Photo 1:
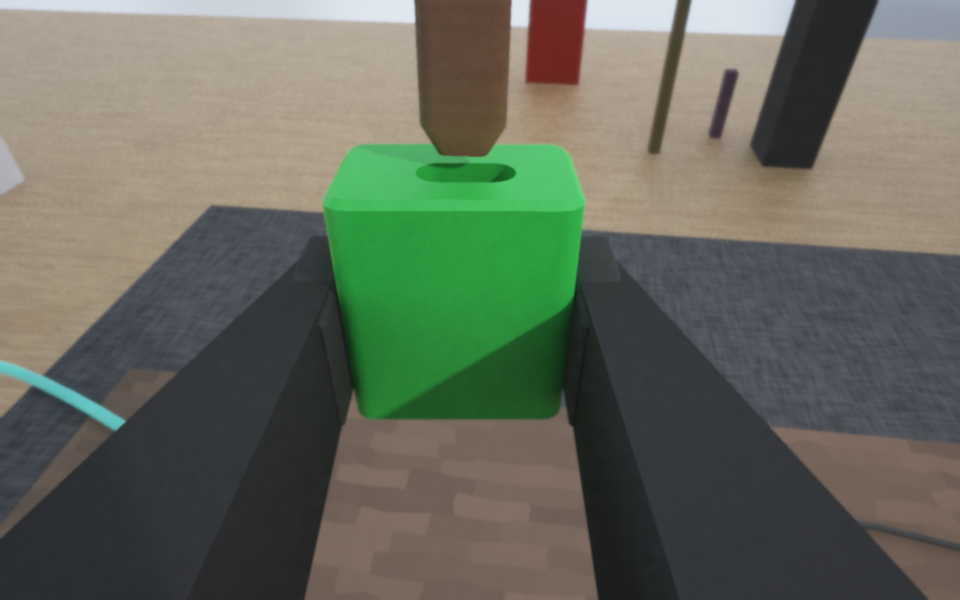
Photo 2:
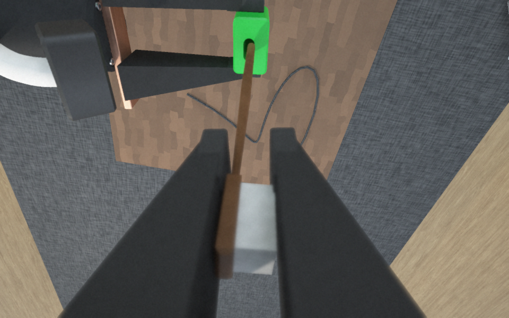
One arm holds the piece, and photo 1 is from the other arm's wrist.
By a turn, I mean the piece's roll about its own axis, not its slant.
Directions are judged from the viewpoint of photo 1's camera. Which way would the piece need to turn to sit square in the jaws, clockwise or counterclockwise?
Counterclockwise
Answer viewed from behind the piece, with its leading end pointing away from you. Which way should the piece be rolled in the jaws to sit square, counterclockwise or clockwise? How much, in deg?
6 degrees counterclockwise
